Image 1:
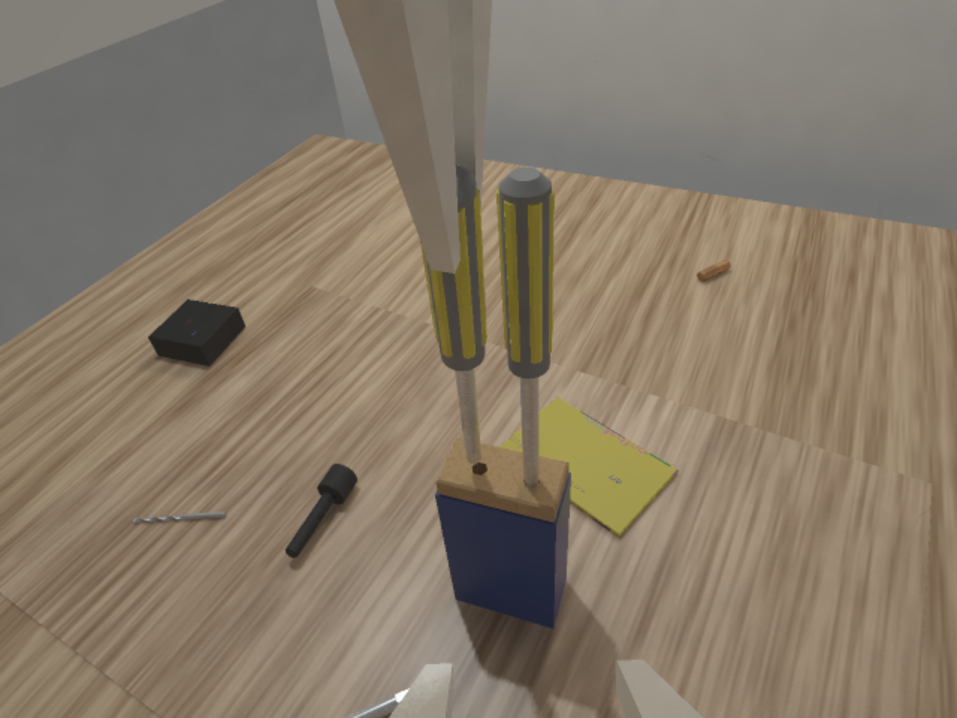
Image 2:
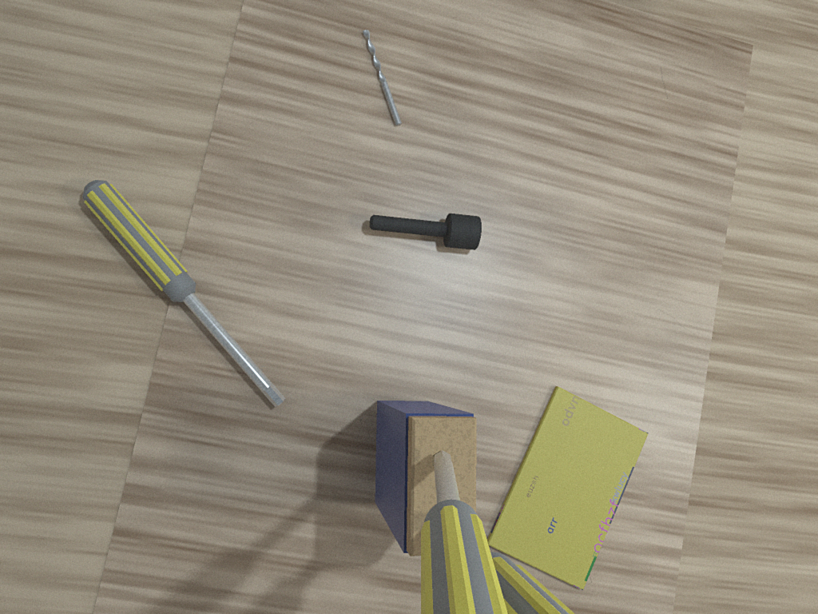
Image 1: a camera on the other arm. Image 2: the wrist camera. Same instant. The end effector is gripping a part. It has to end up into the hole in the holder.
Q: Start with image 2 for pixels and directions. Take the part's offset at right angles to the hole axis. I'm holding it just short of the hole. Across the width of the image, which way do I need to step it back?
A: To the right.
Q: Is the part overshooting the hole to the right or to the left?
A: left
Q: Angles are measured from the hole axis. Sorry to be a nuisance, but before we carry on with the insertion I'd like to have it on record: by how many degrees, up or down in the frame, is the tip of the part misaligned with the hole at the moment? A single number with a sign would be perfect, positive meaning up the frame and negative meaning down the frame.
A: +5°
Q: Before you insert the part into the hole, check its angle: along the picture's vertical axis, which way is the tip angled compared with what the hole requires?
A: Up
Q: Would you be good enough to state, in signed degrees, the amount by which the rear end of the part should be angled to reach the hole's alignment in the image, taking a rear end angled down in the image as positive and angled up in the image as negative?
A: -5°
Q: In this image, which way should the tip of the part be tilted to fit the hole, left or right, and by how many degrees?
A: Left, 11 degrees
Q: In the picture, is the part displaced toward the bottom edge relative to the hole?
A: No
